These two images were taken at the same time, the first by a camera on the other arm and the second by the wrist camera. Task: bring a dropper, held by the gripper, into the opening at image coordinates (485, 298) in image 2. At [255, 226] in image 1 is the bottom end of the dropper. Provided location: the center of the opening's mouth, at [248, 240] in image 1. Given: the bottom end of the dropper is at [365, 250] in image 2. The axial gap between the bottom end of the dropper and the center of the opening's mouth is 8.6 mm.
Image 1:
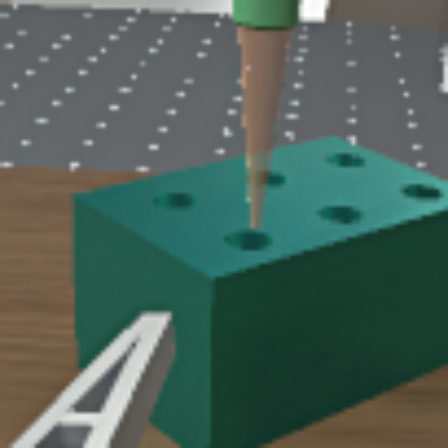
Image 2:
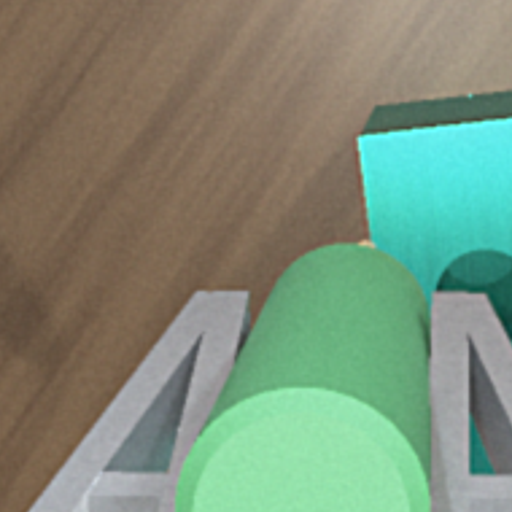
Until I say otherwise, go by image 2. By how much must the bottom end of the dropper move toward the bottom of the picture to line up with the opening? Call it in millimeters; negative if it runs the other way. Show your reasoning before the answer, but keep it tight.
Tip at [365, 250], opening at [485, 298]
Gap along the axis ≈ 8.6 mm
Pushed straight in, it lands at [369, 238]
Its miss has a component of 60.7 px toward the top of the picture
Scale that way ≈ 9.85 px/mm
Offset = 60.7 / 9.85 = 6.2 mm
Answer: 6.2
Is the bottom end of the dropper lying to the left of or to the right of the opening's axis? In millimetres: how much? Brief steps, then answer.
Tip at [365, 250], opening at [485, 298]
Gap along the axis ≈ 8.6 mm
Pushed straight in, it lands at [369, 238]
Its miss has a component of 116.0 px left
Scale that way ≈ 9.97 px/mm
Offset = 116.0 / 9.97 = 11.6 mm
Answer: Left, 11.6 mm
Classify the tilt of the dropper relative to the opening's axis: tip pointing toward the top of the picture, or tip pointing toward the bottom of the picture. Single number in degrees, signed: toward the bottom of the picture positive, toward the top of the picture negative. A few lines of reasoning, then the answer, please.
Tip at [365, 250]
50 mm back along its center line: [341, 349]
If it were straight, that would be at [336, 353]
The difference has a component of 3.9 px toward the top of the picture
At about 13.95 px/mm, that's 3.9 / 13.95 = 0.3 mm
Its rear end leans asin(0.3 / 50) = 0° that way
Answer: 0
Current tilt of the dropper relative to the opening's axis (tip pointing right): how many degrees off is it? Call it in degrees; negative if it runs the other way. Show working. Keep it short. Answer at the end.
Tip at [365, 250]
50 mm back along its center line: [341, 349]
If it were straight, that would be at [336, 353]
The difference has a component of 5.6 px right
At about 14.2 px/mm, that's 5.6 / 14.2 = 0.4 mm
Its rear end leans asin(0.4 / 50) = 0° that way
Answer: 0
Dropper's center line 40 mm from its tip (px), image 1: [266, 23]
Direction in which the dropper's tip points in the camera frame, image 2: [0.00, -0.15, 0.99]
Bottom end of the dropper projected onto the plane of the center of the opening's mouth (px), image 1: [253, 266]
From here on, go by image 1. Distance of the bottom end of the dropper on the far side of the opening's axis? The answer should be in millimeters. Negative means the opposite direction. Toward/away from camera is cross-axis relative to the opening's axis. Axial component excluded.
-13.1
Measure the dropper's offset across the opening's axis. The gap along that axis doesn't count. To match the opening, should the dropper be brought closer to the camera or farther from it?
Farther
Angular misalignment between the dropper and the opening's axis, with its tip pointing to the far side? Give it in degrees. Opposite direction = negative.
0
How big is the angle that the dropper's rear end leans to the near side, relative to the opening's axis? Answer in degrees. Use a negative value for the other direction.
0
